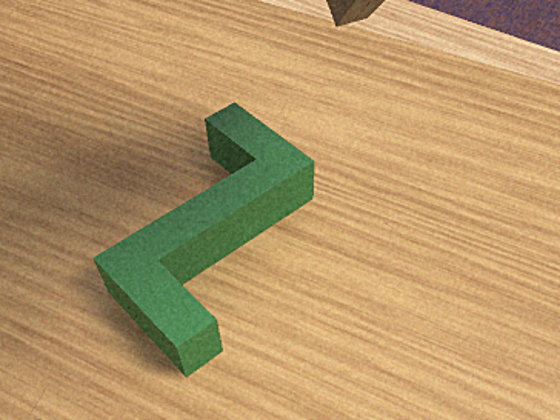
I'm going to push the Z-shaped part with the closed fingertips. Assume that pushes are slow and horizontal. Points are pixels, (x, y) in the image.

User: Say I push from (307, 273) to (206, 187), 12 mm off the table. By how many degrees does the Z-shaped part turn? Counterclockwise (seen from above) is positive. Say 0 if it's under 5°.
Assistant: 21
